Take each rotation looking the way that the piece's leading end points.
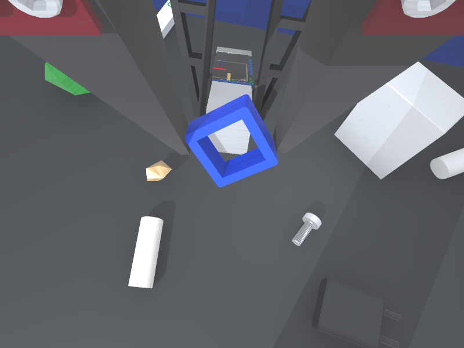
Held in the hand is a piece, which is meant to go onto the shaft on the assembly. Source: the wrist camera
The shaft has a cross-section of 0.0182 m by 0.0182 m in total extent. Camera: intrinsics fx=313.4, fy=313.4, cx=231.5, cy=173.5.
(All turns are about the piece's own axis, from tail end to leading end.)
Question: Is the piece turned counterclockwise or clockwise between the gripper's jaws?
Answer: Counterclockwise
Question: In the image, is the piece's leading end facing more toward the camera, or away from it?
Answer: Away
